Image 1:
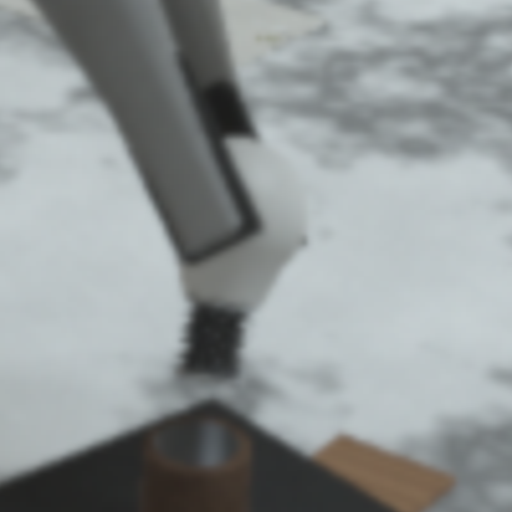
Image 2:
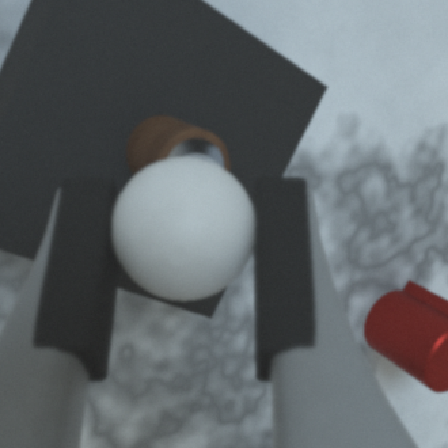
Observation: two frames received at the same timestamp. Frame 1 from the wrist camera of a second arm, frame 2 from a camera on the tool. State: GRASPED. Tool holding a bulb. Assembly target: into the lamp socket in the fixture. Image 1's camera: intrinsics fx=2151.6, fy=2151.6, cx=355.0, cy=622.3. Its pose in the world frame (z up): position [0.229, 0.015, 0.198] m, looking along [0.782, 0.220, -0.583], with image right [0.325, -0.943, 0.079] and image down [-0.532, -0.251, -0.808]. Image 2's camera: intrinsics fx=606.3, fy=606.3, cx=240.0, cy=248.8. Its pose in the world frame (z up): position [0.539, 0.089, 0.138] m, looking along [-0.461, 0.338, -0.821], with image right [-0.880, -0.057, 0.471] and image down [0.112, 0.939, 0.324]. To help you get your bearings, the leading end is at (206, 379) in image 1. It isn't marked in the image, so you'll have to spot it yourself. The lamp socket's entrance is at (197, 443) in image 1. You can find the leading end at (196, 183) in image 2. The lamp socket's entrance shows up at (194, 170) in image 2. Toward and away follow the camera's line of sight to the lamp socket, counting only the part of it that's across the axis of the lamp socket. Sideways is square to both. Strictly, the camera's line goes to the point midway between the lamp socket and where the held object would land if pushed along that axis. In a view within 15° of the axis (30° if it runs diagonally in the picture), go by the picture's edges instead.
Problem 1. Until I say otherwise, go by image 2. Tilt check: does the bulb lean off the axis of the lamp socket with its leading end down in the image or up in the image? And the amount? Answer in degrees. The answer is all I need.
Up, 15°
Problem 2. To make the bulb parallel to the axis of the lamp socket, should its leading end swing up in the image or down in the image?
Down
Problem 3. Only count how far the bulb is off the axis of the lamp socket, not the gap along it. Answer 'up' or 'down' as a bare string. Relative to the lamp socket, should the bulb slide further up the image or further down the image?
up
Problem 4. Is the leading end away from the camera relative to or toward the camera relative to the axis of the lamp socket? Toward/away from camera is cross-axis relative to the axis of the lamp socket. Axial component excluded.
Toward
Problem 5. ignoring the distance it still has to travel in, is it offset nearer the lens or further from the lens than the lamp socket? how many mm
nearer the lens, 3.0 mm
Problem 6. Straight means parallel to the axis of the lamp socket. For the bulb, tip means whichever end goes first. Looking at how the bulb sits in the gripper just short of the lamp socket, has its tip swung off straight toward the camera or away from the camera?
Its tip has swung 24° away from the camera.
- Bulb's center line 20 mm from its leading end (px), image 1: (231, 246)
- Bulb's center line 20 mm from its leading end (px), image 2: (187, 217)
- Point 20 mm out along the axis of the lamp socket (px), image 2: (241, 194)
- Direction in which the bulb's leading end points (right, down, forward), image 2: [0.00, -0.37, 0.93]
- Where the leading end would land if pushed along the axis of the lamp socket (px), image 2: (177, 173)
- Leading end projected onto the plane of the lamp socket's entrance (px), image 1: (204, 431)
